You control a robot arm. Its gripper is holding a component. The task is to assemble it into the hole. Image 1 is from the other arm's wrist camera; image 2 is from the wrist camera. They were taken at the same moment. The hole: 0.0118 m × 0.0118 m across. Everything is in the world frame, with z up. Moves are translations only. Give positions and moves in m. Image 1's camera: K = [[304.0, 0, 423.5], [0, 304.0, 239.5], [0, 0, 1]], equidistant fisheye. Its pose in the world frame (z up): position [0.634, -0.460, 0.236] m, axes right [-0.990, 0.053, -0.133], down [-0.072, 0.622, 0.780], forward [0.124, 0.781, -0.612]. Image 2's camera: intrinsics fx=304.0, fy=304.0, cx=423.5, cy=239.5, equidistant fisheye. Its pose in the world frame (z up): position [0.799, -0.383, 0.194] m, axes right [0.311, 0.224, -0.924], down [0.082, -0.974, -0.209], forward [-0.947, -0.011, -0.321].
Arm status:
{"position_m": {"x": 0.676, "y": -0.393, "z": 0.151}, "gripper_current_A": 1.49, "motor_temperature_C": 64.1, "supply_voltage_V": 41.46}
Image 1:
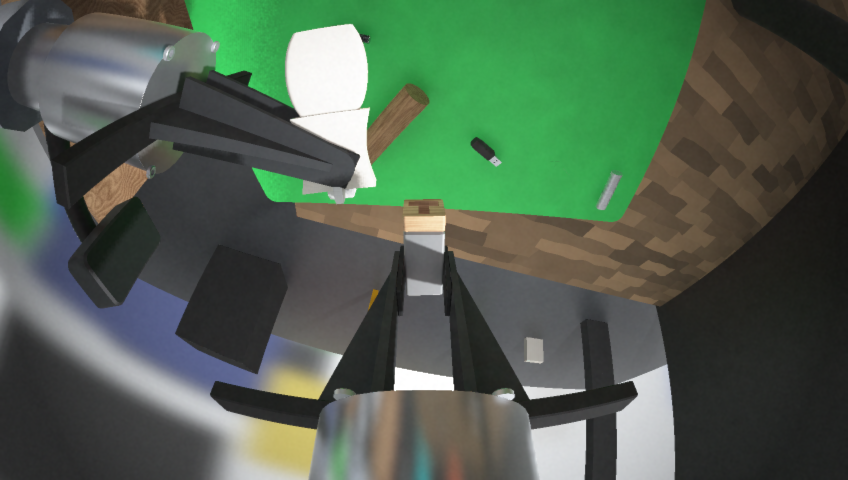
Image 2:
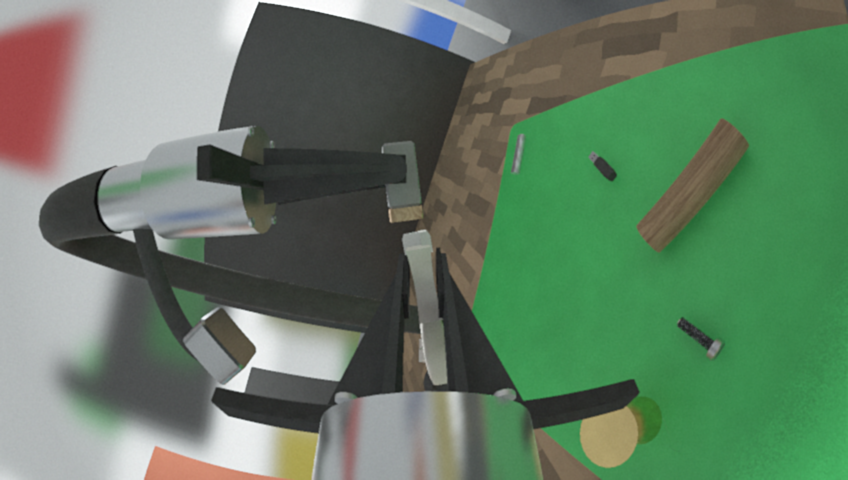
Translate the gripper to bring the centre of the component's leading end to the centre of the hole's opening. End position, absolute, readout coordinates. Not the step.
{"x": 0.645, "y": -0.388, "z": 0.148}
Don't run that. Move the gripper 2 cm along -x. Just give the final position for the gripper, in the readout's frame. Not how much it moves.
{"x": 0.656, "y": -0.393, "z": 0.151}
